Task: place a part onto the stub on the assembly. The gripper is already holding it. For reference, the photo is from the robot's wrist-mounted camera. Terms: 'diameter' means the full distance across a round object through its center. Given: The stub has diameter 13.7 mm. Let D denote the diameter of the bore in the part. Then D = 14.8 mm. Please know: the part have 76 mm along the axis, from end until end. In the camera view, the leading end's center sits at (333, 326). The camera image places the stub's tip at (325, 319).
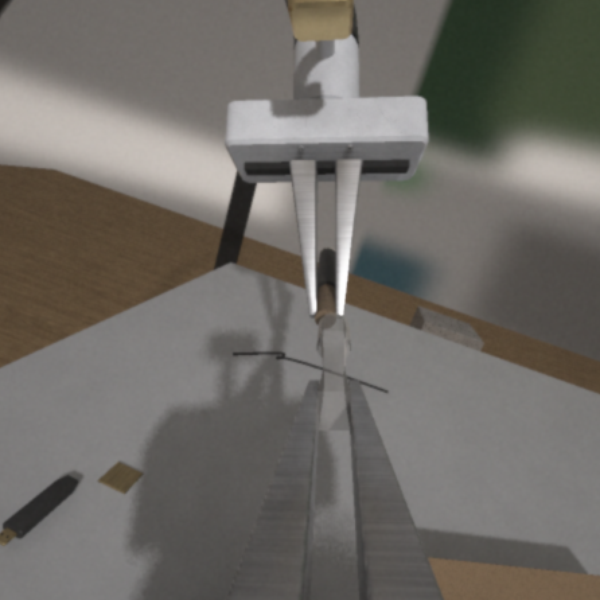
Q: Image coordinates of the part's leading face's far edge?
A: (333, 340)

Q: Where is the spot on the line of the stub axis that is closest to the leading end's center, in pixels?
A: (325, 327)

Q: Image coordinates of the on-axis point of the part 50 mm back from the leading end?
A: (333, 374)

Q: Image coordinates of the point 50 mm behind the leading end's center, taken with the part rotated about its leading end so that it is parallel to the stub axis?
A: (333, 374)

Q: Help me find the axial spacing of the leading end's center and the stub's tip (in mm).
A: 12.0 mm

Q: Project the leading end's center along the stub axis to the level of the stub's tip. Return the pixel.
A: (333, 318)

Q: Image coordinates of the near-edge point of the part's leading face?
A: (334, 312)

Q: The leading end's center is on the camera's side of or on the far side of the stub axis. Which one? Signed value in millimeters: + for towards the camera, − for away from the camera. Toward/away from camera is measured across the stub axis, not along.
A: 1.0

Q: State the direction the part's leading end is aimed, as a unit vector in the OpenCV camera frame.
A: [0.04, -0.36, 0.93]

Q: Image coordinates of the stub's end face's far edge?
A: (325, 328)
